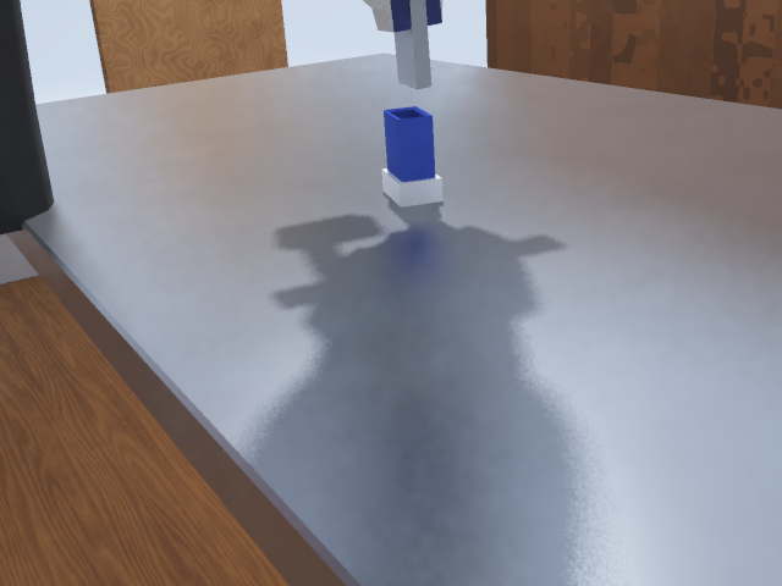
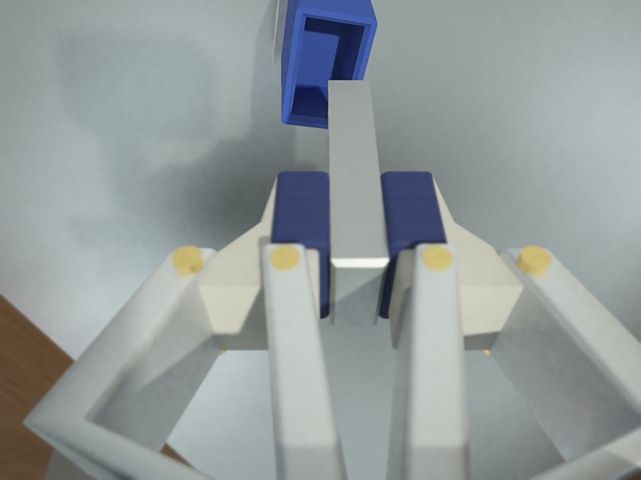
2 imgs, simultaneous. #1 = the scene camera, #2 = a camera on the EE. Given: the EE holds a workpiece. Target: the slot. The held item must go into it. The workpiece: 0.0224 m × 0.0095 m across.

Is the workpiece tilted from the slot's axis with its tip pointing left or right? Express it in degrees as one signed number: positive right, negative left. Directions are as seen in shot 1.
2
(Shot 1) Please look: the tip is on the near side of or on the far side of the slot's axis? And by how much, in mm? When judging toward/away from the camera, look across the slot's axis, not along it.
Near side, 0.6 mm
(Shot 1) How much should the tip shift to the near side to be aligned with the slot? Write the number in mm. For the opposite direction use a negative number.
-0.6
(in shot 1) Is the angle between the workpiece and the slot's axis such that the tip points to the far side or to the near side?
Far side
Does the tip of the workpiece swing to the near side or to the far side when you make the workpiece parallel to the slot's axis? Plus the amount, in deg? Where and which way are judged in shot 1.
Near side, 4°
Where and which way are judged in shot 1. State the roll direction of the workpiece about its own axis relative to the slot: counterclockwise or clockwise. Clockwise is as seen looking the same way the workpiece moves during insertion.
Counterclockwise
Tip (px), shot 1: (414, 85)
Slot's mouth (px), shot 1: (407, 112)
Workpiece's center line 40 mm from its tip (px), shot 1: (409, 12)
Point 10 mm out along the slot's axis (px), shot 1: (406, 95)
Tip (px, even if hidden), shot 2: (346, 117)
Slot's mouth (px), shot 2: (325, 75)
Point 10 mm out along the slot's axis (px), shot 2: (328, 96)
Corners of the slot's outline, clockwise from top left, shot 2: (306, 19), (365, 28), (342, 122), (291, 116)
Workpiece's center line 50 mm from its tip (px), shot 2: (356, 287)
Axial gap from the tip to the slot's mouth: 15.3 mm
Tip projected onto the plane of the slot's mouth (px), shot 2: (341, 85)
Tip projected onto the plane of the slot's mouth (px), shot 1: (416, 112)
